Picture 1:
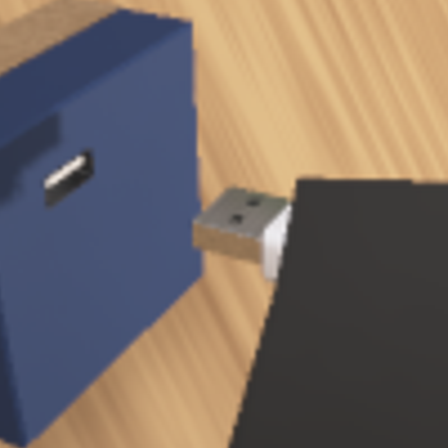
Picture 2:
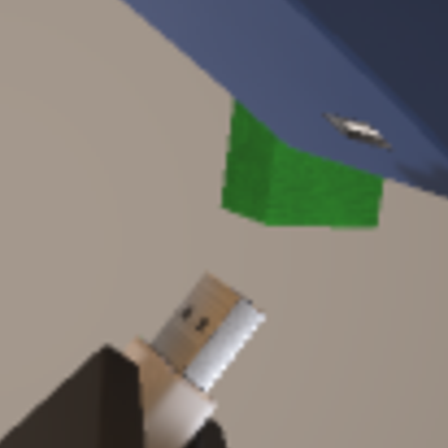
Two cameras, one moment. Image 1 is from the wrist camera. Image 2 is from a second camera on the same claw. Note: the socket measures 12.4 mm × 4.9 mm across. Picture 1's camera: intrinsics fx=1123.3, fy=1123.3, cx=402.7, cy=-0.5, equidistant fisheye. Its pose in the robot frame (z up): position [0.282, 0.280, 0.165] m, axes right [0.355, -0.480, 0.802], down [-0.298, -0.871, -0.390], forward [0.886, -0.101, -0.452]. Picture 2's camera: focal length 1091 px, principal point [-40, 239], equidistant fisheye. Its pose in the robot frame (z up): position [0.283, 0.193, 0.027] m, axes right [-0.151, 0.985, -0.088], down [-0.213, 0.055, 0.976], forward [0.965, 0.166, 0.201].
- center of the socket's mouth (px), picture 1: [69, 177]
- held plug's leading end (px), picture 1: [211, 215]
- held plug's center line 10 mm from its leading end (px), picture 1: [272, 230]
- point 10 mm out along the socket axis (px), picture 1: [122, 192]
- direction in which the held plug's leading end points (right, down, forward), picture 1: [-0.93, -0.14, 0.33]
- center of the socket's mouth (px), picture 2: [357, 131]
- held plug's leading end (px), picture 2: [235, 292]
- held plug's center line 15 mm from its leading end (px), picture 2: [161, 387]
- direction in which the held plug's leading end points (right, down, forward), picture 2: [0.60, -0.79, -0.08]
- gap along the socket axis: 25.7 mm
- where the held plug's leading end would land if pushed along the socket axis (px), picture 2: [356, 130]
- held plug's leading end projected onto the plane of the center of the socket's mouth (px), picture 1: [70, 177]
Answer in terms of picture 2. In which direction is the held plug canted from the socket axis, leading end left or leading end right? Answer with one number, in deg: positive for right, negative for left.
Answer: 0
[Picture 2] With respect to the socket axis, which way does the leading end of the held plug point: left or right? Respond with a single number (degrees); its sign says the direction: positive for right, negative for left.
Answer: 0
